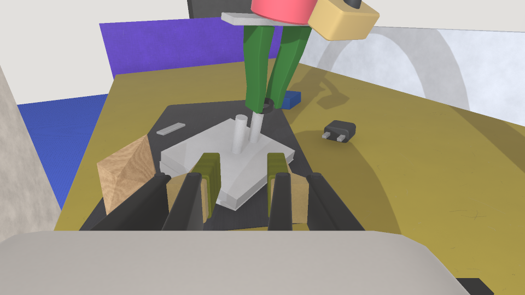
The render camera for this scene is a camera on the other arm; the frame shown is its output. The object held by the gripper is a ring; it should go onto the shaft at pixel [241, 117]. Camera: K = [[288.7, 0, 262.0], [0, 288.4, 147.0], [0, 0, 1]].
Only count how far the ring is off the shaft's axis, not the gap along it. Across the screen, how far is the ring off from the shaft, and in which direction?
23 mm to the right

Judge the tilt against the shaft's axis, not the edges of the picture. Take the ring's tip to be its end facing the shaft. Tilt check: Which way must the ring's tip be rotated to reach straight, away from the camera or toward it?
The tip must be rotated 14° toward the camera.

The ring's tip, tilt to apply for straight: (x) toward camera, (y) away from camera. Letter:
x

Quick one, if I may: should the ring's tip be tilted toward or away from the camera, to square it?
Toward

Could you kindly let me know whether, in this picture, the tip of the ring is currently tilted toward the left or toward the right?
The tip is tilted toward the right.

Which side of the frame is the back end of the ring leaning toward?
Left

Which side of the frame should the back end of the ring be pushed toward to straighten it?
Right

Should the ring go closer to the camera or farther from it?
Closer

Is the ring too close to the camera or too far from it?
Too far
